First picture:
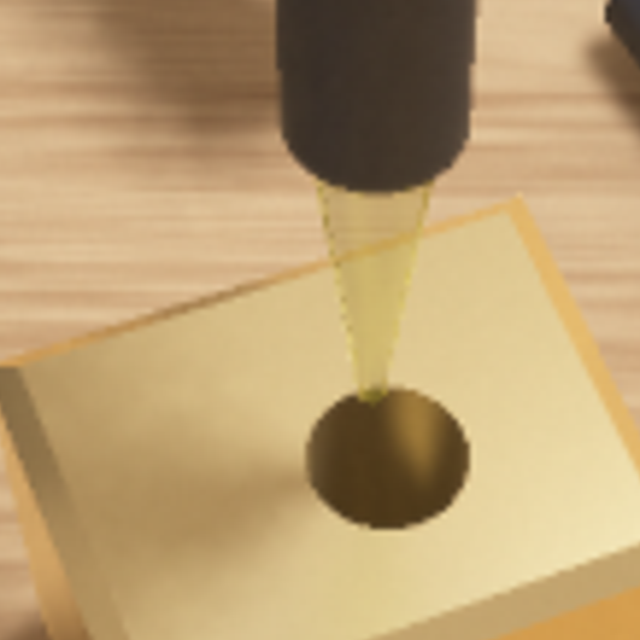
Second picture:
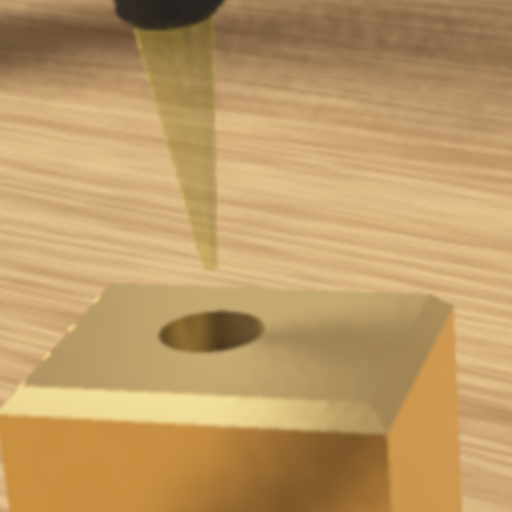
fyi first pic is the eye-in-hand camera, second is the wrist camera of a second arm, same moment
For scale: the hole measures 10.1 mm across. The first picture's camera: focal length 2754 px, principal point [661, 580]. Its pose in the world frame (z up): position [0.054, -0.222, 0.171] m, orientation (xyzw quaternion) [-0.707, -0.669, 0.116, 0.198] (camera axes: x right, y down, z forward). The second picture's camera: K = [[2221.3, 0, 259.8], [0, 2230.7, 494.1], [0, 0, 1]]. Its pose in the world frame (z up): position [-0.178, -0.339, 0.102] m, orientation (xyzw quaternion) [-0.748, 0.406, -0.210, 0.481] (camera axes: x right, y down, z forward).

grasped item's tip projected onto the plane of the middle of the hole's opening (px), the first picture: [370, 448]
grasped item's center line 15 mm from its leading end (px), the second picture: [187, 114]
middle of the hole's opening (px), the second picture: [211, 331]
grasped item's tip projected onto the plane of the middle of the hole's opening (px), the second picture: [216, 335]
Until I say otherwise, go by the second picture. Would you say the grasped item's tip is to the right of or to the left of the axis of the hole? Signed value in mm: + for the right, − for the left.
0.4
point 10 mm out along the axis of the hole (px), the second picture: [202, 231]
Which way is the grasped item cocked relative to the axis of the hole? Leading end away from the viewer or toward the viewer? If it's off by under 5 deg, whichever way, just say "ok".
ok
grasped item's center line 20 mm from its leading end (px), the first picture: [374, 182]
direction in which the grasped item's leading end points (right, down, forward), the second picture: [0.13, 0.86, 0.50]
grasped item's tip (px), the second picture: [210, 267]
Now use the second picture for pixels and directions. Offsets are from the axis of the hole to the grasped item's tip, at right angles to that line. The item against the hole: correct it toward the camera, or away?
away
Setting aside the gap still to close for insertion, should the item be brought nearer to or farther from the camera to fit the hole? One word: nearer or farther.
farther
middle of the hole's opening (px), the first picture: [387, 457]
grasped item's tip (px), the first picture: [370, 393]
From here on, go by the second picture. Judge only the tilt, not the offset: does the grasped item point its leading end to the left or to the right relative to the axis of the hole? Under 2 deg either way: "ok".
right
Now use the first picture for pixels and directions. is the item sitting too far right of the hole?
no
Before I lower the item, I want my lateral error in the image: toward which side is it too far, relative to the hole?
The left.
